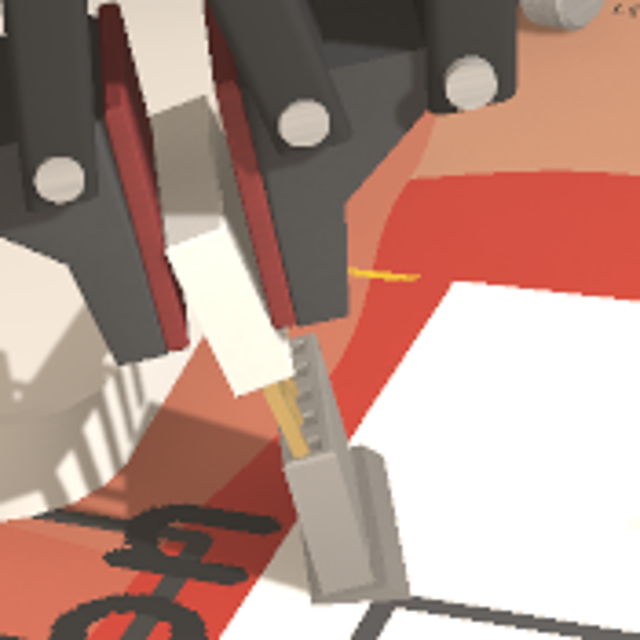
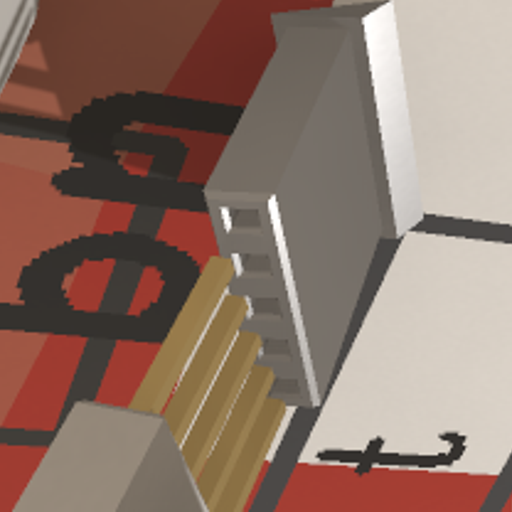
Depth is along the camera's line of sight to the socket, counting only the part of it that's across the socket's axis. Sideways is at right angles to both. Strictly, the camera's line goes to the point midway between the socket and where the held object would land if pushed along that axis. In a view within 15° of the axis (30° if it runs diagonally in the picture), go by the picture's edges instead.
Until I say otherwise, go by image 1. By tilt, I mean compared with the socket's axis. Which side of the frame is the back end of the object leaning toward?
Left

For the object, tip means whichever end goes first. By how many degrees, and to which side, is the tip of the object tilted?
7° to the right

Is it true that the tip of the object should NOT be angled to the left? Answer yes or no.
no

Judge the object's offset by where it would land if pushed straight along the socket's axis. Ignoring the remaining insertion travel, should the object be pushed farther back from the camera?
Yes.

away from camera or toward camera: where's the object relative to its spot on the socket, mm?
toward camera, 1.4 mm

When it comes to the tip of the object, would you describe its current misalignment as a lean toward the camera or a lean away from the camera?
Away

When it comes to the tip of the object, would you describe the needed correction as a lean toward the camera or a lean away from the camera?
Toward

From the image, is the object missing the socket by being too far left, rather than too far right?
Yes

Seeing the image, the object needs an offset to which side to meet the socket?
The right
